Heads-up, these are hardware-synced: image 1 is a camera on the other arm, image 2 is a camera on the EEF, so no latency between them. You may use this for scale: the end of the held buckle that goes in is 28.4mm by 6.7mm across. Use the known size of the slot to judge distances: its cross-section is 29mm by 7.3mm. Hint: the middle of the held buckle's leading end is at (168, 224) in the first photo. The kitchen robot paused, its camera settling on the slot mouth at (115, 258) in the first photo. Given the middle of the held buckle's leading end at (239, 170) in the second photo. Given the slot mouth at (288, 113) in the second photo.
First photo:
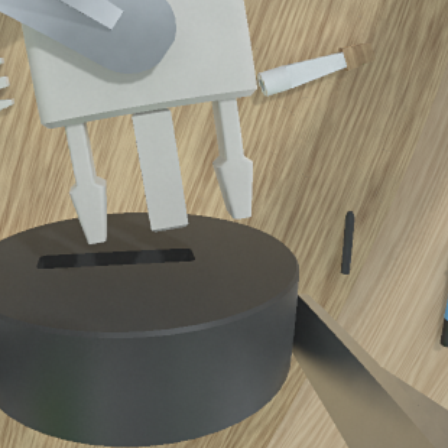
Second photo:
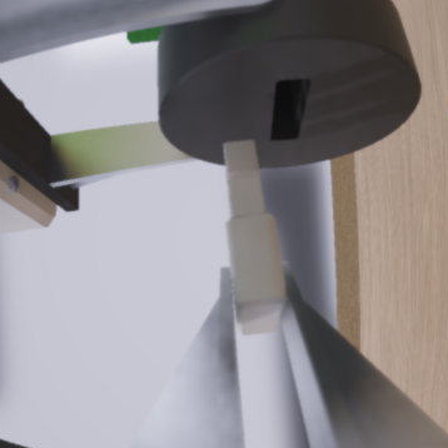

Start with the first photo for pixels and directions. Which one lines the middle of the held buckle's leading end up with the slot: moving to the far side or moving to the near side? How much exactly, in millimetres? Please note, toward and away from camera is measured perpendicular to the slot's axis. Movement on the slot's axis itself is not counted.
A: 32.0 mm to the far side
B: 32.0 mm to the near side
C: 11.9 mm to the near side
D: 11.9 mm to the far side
D
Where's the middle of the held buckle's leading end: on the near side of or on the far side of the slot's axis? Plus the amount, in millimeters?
near side, 11.9 mm
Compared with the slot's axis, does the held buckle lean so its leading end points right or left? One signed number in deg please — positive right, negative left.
8
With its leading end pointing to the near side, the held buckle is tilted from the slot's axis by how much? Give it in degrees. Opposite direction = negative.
1
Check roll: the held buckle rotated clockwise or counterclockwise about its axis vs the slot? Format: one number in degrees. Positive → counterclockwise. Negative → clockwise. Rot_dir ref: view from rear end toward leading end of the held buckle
-1
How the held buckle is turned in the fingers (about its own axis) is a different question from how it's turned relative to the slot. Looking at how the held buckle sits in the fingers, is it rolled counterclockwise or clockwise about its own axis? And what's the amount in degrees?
0°
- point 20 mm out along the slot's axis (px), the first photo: (110, 150)
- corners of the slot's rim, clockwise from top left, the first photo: (40, 255), (190, 247), (196, 261), (35, 269)
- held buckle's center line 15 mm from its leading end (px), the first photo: (153, 131)
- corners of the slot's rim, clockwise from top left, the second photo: (275, 80), (311, 78), (298, 139), (270, 141)
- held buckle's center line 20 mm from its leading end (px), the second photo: (249, 248)
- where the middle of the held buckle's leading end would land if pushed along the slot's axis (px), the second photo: (236, 134)
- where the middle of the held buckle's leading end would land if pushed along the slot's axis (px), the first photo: (169, 281)
